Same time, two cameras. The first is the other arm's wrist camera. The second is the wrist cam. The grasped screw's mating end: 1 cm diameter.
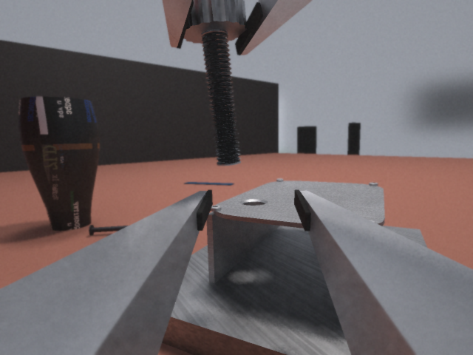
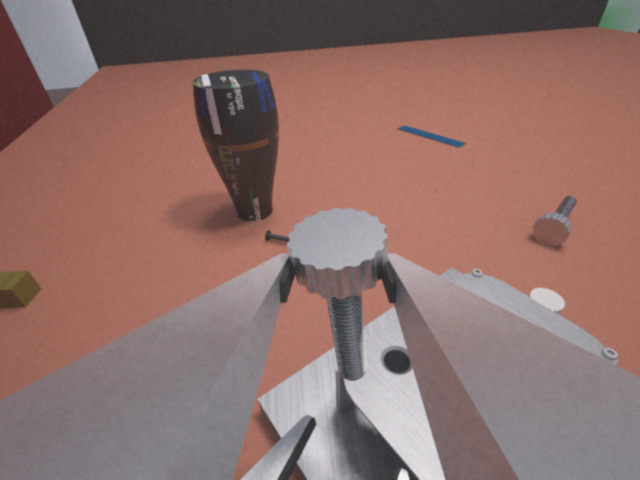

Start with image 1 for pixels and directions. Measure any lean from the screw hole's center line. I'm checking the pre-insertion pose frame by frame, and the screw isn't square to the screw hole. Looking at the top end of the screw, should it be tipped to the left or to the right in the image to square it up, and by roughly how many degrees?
To the right, about 5°
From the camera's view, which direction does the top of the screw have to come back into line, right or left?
Right
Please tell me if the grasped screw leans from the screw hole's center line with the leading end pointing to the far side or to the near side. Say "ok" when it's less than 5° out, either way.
ok
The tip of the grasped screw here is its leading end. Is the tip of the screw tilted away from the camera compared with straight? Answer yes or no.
yes
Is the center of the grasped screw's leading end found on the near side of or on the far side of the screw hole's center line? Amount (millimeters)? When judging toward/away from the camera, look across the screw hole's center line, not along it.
Near side, 23.7 mm
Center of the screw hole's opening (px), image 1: [253, 202]
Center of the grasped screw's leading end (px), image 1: [229, 164]
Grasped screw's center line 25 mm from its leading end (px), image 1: [221, 98]
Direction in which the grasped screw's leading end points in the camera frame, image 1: [0.11, 0.98, 0.18]
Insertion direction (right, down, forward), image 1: [0.02, 0.99, 0.14]
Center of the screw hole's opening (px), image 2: [397, 359]
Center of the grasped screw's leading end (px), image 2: [352, 368]
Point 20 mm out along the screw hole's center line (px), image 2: [402, 329]
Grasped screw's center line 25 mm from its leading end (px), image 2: [346, 321]
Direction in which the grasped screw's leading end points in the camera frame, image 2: [0.12, 0.78, 0.61]
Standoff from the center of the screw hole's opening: 20.8 mm
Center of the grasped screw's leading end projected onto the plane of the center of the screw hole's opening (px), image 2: [351, 399]
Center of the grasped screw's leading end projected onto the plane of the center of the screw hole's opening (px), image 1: [230, 215]
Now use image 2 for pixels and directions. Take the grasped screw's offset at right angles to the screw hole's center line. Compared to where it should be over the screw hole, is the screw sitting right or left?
left
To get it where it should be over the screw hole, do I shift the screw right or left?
right
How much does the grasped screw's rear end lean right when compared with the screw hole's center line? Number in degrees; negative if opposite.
-5
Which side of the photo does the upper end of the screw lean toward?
The left.
